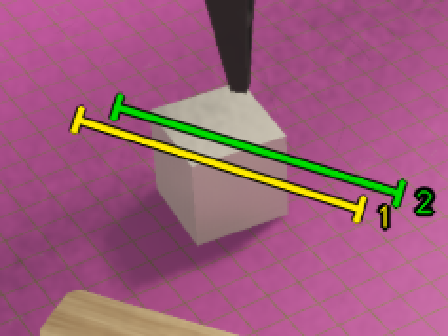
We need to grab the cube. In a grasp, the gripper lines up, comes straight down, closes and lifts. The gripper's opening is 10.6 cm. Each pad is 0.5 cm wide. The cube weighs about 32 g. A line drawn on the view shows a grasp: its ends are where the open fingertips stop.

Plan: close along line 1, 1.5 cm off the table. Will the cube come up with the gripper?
Yes
